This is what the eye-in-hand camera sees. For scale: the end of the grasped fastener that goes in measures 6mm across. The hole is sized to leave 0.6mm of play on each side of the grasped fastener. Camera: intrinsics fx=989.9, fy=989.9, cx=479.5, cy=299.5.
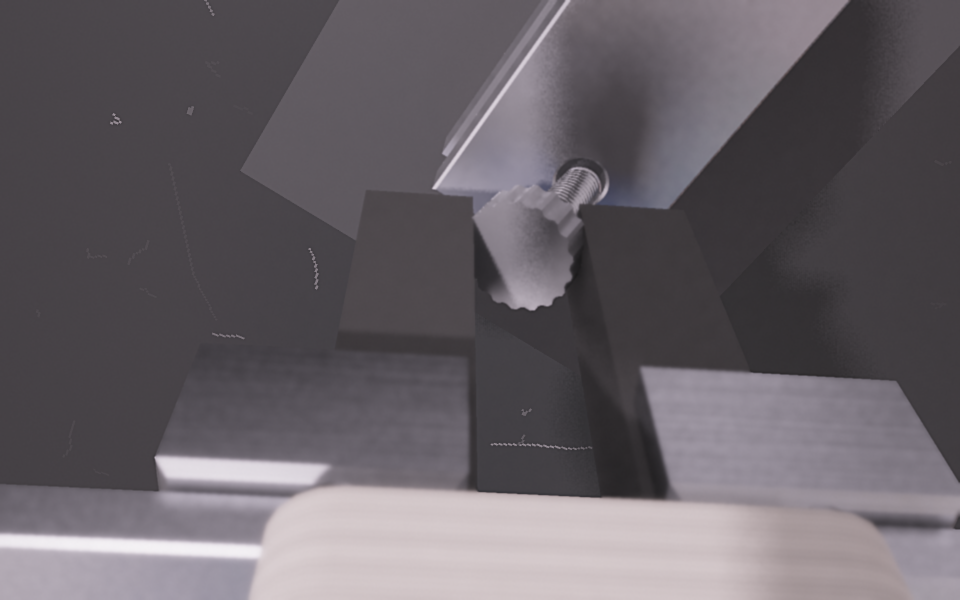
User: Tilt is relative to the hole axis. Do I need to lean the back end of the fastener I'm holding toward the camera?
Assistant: No.
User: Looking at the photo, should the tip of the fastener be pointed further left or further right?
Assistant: It should be pointed further left.
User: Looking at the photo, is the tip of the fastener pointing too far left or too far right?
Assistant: It's pointing too far right.
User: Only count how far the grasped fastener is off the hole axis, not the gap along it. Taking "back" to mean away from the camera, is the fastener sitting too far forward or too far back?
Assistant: too far forward
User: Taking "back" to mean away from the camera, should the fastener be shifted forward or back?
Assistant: back
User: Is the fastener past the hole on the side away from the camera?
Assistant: No
